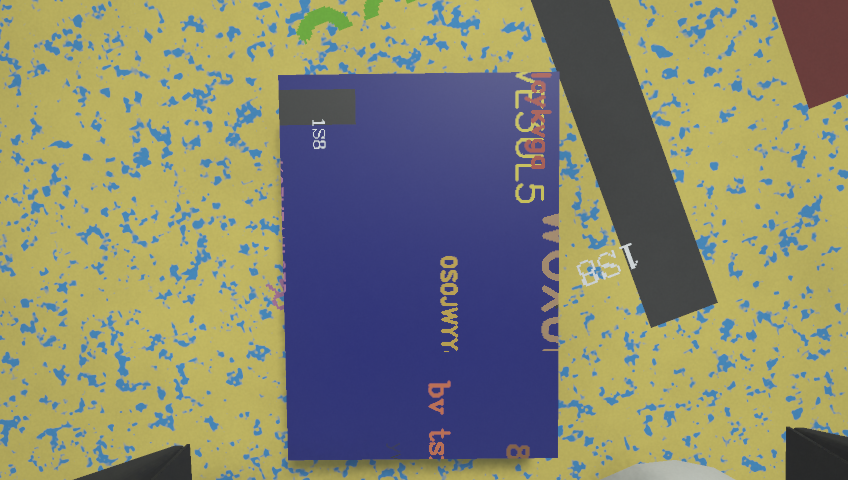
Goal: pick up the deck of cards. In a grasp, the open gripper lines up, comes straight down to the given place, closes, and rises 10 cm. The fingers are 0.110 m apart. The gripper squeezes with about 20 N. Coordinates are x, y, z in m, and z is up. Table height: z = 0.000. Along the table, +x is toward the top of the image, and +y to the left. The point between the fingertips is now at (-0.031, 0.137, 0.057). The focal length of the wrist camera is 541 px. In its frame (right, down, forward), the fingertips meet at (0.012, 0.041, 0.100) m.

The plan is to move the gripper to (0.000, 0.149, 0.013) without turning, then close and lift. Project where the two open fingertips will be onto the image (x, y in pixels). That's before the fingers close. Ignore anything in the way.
(216, 276) and (634, 263)

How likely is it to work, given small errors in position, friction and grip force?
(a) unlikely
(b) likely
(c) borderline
b
